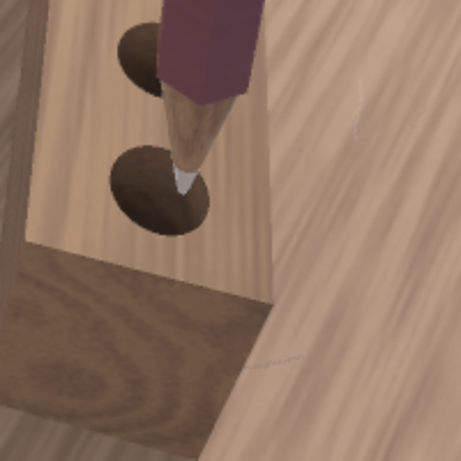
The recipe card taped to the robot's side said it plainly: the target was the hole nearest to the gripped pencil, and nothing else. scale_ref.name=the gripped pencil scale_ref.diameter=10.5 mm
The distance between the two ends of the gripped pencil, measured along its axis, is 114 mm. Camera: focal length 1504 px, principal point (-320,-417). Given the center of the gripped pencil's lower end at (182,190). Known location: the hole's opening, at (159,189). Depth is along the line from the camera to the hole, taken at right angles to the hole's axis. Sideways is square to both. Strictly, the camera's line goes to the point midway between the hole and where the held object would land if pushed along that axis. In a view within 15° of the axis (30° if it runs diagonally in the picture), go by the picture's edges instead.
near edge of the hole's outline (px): (144,229)
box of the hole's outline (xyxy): [109, 145, 209, 235]
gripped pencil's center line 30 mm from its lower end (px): (207,27)
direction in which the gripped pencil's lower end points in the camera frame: [0.11, 0.80, 0.59]
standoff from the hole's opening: 0.0063 m
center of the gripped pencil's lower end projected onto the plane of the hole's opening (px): (171,219)

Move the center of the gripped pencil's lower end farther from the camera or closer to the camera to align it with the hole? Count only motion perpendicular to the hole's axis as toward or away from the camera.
farther

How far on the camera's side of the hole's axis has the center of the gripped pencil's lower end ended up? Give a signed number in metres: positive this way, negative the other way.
0.0030

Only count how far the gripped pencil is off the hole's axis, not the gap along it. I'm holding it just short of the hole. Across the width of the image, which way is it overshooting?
To the right.

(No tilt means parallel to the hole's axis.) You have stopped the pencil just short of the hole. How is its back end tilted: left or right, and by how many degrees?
Left, 6°
